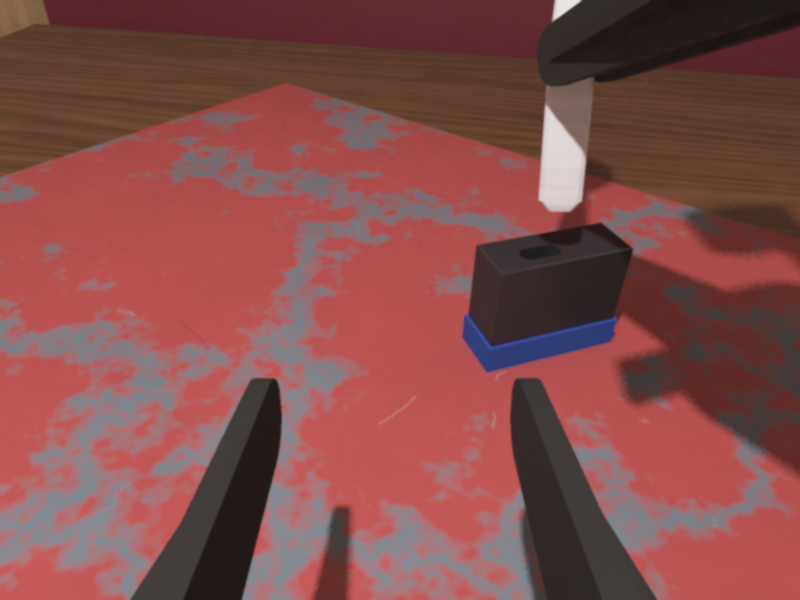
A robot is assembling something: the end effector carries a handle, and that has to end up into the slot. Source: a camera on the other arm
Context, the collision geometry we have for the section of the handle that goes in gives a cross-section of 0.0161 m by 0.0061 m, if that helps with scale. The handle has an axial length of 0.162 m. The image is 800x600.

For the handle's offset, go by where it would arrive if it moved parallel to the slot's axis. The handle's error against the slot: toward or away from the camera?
Toward

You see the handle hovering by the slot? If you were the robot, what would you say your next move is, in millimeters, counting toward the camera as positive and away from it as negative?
-3 mm

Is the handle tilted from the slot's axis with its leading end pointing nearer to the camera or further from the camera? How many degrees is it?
nearer, 9.3°

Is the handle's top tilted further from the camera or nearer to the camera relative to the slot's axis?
further

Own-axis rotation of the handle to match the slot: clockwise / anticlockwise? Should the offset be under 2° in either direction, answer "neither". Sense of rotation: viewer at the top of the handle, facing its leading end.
anticlockwise

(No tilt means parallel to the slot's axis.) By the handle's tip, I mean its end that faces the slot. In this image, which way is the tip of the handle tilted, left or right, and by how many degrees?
Right, 5.9 degrees

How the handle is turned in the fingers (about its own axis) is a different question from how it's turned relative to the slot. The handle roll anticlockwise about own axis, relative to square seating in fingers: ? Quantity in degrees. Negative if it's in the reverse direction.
-30.5
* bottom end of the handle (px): (559, 210)
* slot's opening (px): (540, 252)
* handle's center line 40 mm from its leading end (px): (568, 100)
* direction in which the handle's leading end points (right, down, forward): [0.03, 0.90, 0.44]
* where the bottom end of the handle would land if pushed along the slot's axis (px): (549, 257)
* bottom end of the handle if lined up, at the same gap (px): (548, 205)
